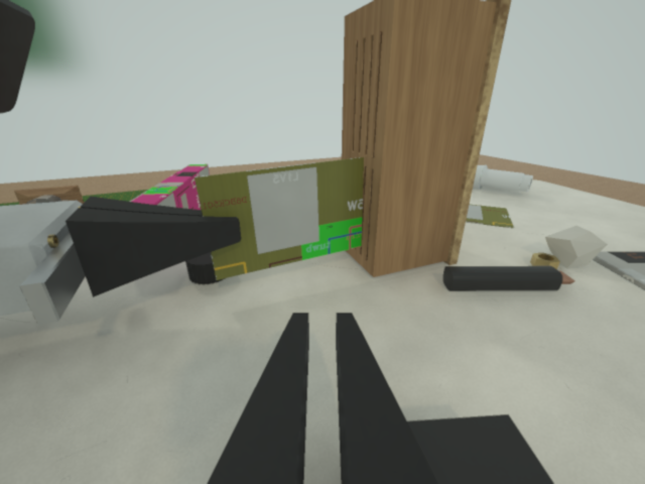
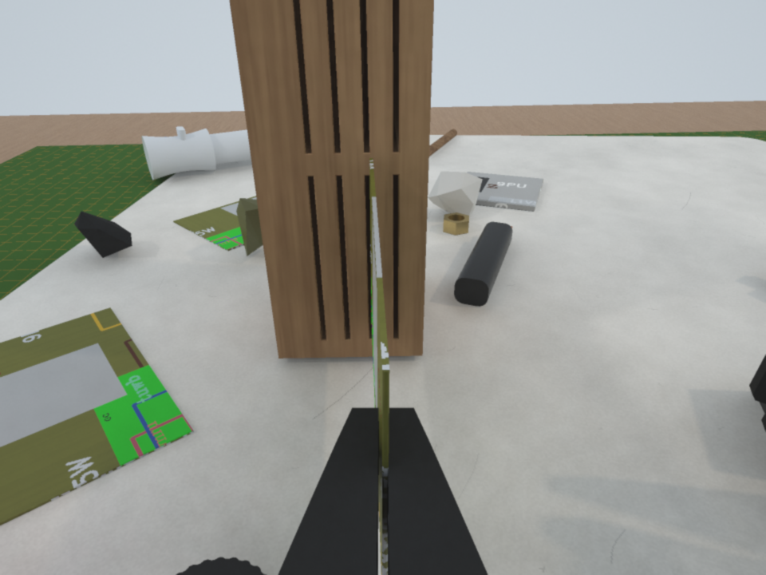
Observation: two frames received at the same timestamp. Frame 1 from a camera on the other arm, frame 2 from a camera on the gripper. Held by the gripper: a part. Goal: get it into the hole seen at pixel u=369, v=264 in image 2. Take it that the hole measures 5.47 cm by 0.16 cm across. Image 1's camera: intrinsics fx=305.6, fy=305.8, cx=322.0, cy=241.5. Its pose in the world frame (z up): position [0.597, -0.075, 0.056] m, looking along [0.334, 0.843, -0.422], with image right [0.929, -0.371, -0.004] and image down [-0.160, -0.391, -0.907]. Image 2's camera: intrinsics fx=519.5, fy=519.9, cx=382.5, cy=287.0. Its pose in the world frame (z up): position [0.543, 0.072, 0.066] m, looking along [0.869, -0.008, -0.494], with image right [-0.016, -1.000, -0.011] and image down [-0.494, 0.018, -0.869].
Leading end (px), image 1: (362,204)
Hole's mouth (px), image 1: (362,213)
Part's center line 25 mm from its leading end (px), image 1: (322,211)
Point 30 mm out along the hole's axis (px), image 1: (314,220)
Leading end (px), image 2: (372,248)
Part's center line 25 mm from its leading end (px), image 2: (374,293)
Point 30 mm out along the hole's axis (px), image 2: (369,319)
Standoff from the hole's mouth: 1 mm
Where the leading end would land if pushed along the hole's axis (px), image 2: (372,247)
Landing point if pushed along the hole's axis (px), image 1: (363,204)

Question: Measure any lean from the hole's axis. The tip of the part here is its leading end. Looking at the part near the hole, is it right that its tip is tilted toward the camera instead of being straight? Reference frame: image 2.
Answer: Yes

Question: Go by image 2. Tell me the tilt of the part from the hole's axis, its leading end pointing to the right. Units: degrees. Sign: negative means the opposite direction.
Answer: -1

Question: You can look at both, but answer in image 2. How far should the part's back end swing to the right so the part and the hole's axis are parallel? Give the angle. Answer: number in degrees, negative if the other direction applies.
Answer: -1

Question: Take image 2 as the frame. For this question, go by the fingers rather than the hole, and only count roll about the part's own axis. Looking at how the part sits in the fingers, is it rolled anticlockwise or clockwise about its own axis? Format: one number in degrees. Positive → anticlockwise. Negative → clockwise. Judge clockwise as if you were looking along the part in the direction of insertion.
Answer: 0

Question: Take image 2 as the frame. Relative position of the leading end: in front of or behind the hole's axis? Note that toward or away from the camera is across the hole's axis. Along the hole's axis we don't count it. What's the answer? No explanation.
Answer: In front

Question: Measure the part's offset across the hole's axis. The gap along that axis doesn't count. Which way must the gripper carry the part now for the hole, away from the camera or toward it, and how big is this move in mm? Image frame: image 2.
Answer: Away from the camera, 6 mm.

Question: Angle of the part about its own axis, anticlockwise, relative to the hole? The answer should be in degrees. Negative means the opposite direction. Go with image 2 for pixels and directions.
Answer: -1
